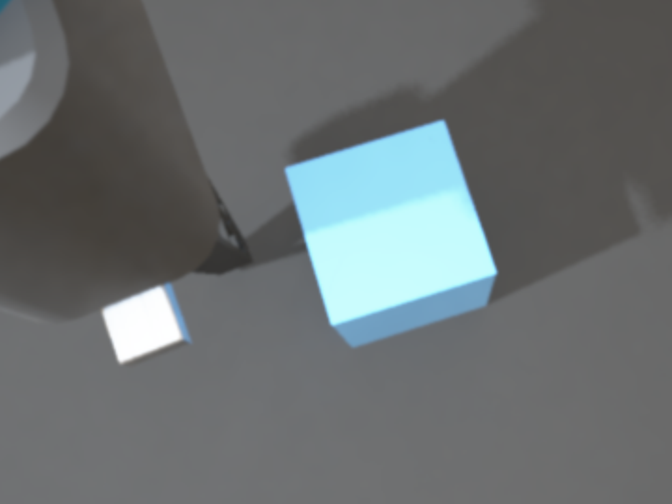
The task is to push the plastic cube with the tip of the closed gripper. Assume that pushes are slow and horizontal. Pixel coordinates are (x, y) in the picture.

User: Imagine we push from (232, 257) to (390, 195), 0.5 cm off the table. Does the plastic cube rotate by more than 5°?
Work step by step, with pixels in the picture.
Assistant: In the picture, it goes mostly right.
The center of mass is at (394, 242). Projected to the push's height, it's at (397, 257).
The push's line passes above the center of mass.
Pushing right, above the center of mass, turns it clockwise.
Answer: Yes.
